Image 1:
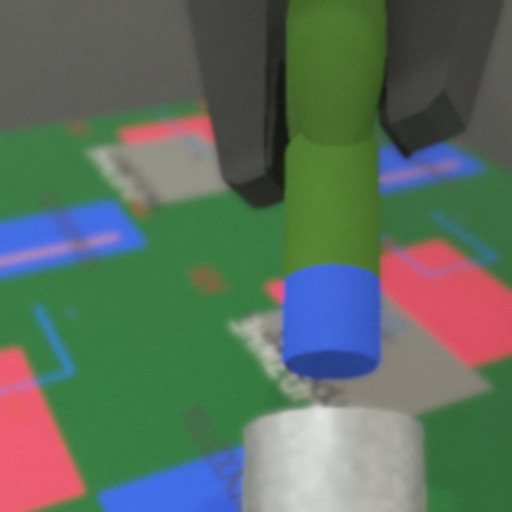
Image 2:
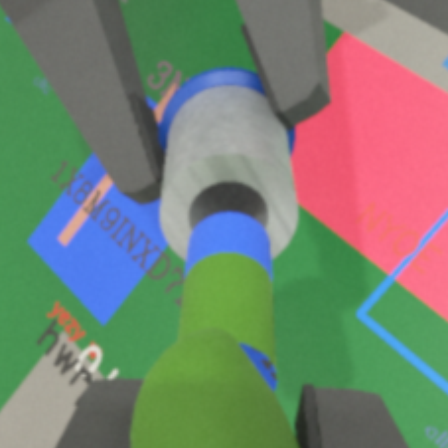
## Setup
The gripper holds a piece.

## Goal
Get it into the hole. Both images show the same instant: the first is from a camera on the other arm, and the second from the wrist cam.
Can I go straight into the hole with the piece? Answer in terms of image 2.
Yes. It's lined up and straight, so slide it straight in.
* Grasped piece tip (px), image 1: x=331, y=366
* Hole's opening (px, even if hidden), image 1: x=332, y=432
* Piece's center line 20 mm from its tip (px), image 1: x=332, y=175
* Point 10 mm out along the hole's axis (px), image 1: x=331, y=332
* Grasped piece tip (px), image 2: x=229, y=246
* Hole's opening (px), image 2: x=228, y=217
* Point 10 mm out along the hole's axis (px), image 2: x=229, y=264
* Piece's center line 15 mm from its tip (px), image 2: x=226, y=329
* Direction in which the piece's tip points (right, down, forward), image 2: [0.08, -0.64, 0.77]
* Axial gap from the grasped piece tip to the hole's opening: 7 mm
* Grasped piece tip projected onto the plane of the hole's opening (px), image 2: x=228, y=216
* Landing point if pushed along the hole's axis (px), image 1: x=332, y=432
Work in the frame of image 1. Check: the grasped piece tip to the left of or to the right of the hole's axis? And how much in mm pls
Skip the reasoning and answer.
0 mm
